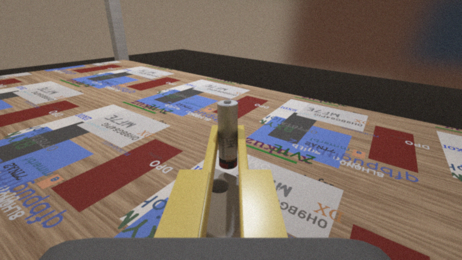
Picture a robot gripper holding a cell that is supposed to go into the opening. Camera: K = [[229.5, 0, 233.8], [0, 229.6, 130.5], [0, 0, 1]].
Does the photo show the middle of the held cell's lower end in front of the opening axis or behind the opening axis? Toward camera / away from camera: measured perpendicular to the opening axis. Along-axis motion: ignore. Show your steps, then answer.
Bottom at (228,164), opening at (218,185)
Gap along the axis ≈ 7.8 mm
Pushed straight in, it lands at (228,172)
Its miss has a component of 13.0 px away from the viewer
Scale that way ≈ 0.83 px/mm
Offset = 13.0 / 0.83 = 15.7 mm
Final answer: behind
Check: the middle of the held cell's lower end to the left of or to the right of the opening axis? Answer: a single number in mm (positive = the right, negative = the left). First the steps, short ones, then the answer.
Bottom at (228,164), opening at (218,185)
Gap along the axis ≈ 7.8 mm
Pushed straight in, it lands at (228,172)
Its miss has a component of 8.8 px to the right
Scale that way ≈ 1.32 px/mm
Offset = 8.8 / 1.32 = 6.7 mm
Final answer: 6.7
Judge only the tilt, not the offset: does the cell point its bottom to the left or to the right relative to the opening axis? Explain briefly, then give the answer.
Bottom at (228,164)
50 mm back along its center line: (227,102)
If it were straight, that would be at (230,103)
The difference has a component of 3.0 px to the left
At about 1.47 px/mm, that's 3.0 / 1.47 = 2.0 mm
Its rear end leans asin(2.0 / 50) = 2° that way, so its bottom points to the right
Final answer: right
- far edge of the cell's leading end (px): (228,159)
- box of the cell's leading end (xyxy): [219, 159, 237, 169]
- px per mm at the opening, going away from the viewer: 0.9
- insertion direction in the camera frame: [-0.04, 0.89, 0.45]
